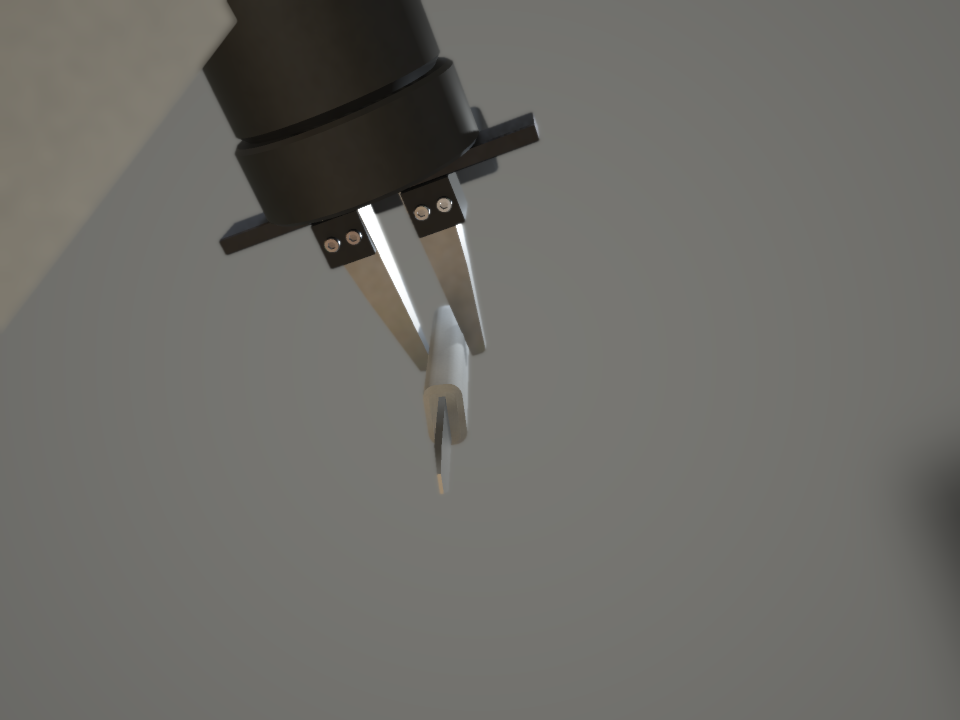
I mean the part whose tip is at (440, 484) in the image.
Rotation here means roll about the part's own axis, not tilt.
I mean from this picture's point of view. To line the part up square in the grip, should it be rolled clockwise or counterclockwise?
Counterclockwise

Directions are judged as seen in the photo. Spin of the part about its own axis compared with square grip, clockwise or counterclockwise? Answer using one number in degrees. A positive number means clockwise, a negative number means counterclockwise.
+13.8

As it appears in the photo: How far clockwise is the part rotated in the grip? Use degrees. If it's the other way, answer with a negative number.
+13.8
